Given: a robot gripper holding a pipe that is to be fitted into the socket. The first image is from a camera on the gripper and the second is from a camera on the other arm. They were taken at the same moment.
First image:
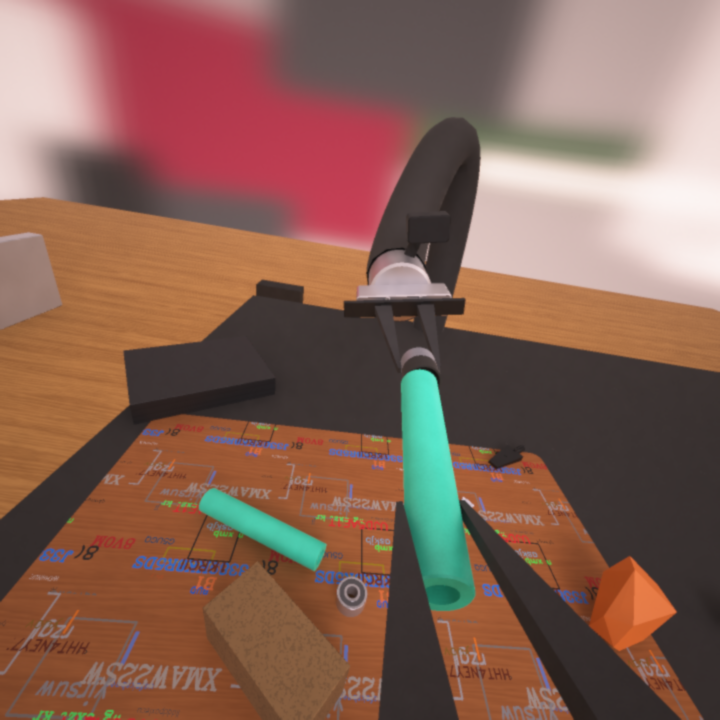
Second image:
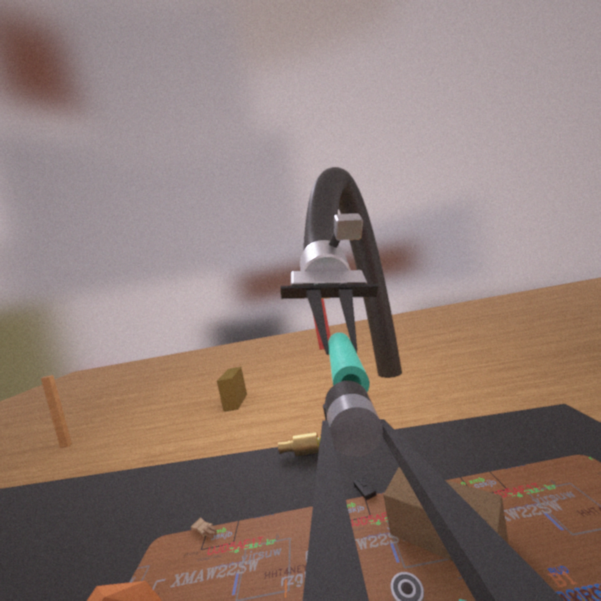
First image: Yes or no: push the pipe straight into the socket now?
No. Swing the pipe's back end 5° right and 4° towards the camera, pivoting on its tip. Shift the pipe 3 mm right and 6 mm away from the camera. Then guide it straight in.
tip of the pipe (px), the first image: [418, 384]
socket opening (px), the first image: [422, 382]
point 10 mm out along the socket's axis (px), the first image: [424, 389]
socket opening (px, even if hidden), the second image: [347, 401]
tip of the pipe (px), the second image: [351, 383]
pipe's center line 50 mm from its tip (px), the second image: [344, 362]
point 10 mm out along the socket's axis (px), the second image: [344, 394]
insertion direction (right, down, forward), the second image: [0.00, 0.14, -0.99]
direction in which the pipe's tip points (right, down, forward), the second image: [-0.07, 0.06, -1.00]
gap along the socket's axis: 13 mm
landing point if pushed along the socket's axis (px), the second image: [354, 393]
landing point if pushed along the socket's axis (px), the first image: [416, 375]

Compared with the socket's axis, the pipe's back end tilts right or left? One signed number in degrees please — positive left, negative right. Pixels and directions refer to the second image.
-2
